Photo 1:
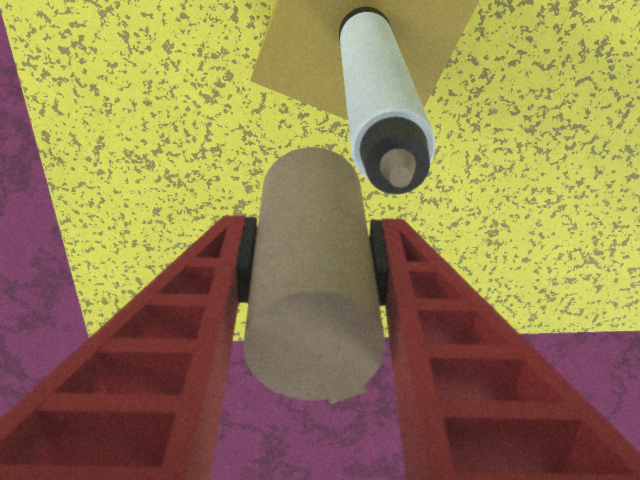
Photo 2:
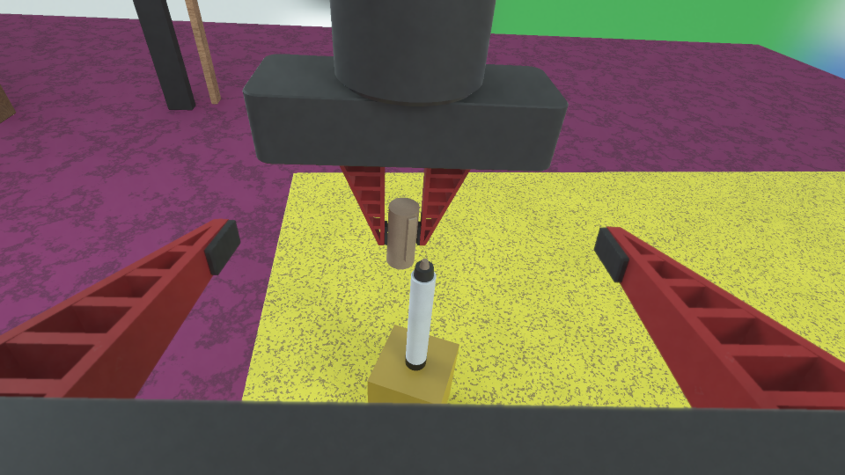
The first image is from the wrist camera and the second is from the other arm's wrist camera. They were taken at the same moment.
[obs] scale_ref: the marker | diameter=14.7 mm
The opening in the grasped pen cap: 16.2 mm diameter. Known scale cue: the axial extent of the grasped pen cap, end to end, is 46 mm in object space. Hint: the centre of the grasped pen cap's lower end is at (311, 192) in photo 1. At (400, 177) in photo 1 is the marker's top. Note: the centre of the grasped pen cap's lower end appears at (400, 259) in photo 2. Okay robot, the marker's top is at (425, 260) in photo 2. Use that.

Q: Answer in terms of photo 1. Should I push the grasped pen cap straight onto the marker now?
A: No. Move the grasped pen cap 17.6 mm to the right. Then guide it straight on.
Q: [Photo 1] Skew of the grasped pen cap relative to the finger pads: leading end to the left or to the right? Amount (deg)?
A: left, 1°
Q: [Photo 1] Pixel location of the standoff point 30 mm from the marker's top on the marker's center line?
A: (420, 257)
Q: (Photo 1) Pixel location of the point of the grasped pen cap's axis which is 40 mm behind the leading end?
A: (313, 320)
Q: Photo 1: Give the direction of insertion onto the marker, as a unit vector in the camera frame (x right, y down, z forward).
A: [0.00, -0.50, 0.86]
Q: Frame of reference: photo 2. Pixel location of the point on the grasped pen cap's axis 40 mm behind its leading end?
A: (403, 214)
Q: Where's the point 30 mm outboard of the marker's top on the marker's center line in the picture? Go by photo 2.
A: (428, 227)
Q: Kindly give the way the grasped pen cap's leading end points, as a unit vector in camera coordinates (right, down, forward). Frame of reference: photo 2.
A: [-0.09, 0.76, 0.65]
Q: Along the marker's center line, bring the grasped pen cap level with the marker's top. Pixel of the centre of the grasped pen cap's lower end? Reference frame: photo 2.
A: (400, 262)
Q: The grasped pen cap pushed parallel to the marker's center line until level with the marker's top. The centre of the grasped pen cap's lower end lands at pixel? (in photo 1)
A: (311, 186)
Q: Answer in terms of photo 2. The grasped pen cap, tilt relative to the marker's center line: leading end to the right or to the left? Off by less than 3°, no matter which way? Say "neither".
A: neither
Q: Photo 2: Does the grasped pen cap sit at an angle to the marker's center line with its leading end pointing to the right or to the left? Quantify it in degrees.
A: left, 1°
